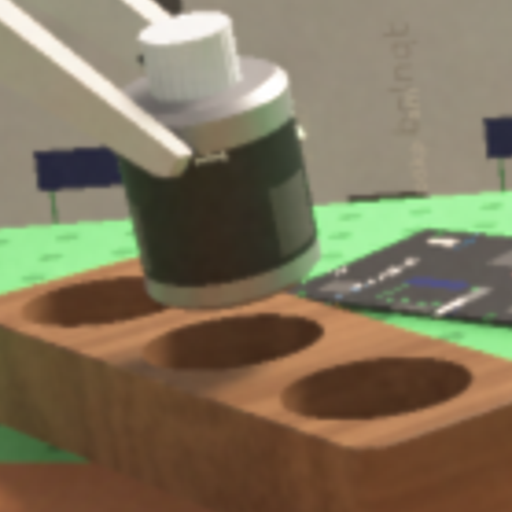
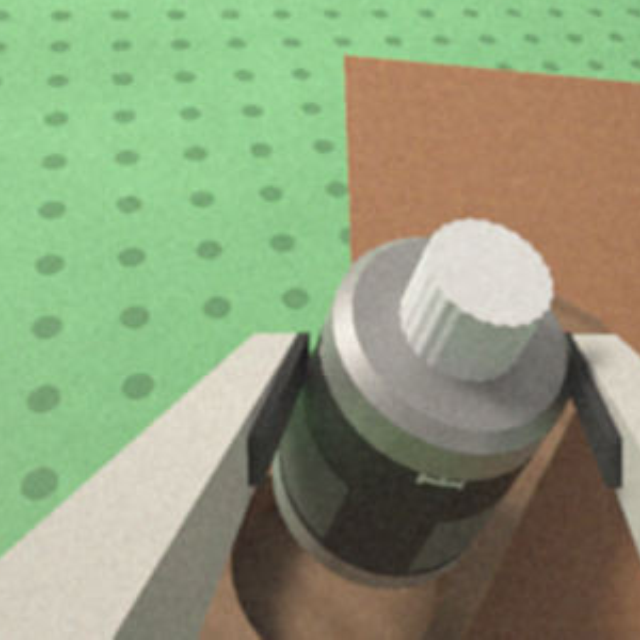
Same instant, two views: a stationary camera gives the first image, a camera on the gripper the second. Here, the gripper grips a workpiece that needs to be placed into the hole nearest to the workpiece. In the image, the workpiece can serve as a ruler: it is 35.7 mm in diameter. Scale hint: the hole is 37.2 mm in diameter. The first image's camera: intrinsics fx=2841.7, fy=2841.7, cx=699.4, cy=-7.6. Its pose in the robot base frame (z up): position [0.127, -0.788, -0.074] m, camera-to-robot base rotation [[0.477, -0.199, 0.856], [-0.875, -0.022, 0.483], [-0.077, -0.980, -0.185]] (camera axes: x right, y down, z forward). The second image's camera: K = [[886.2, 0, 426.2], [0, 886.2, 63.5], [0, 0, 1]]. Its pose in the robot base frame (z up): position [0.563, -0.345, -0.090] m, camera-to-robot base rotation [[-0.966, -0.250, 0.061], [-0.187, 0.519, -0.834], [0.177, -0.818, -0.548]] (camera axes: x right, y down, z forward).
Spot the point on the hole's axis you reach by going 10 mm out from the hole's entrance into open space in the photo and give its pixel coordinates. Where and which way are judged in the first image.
(227, 294)
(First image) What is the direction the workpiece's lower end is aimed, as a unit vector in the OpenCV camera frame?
[0.14, 0.94, 0.31]
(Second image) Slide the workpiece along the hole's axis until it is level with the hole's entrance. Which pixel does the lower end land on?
(364, 527)
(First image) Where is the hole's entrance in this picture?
(233, 341)
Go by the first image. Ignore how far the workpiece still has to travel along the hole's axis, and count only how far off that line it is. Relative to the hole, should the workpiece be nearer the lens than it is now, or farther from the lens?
Farther
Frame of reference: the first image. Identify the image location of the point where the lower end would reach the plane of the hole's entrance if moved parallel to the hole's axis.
(243, 347)
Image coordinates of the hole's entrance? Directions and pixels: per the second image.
(341, 550)
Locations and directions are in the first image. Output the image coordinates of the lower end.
(236, 277)
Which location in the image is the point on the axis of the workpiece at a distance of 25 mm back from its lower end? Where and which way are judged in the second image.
(423, 393)
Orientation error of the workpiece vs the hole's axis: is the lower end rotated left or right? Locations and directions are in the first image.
right
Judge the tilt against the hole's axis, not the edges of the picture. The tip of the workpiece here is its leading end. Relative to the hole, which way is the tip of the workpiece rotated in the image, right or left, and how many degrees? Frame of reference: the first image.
Right, 5 degrees
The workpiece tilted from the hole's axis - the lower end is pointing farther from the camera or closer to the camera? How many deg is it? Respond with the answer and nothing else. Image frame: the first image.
6 deg farther
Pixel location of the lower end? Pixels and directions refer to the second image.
(376, 480)
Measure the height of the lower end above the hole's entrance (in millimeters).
14.8
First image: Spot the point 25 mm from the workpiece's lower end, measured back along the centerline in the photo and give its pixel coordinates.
(212, 163)
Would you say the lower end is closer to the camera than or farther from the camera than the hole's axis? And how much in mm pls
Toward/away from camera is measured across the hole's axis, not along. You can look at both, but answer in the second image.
4.9 mm farther
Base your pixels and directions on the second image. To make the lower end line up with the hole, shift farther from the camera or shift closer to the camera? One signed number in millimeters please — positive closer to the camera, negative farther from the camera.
4.9
